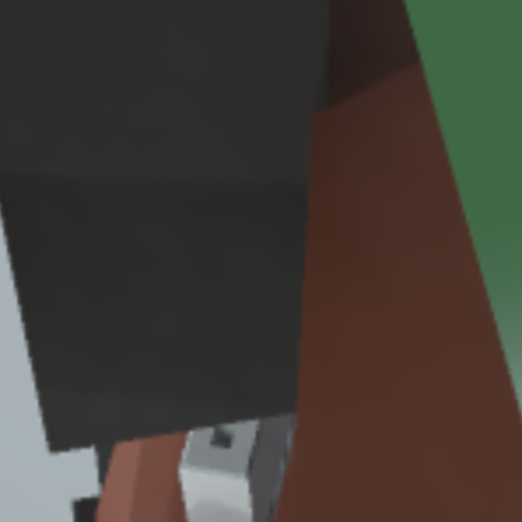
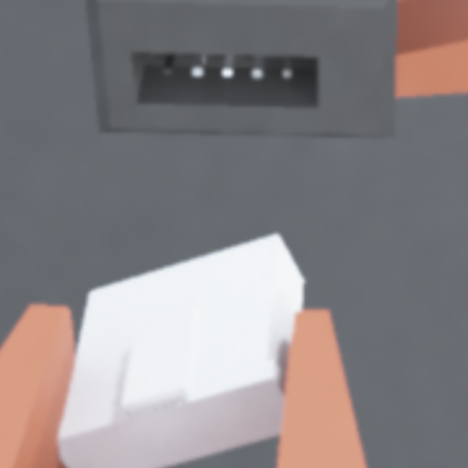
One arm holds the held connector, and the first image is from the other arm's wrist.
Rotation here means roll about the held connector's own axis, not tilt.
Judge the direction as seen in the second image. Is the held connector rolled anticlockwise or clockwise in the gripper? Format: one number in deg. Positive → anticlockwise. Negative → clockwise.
22.1
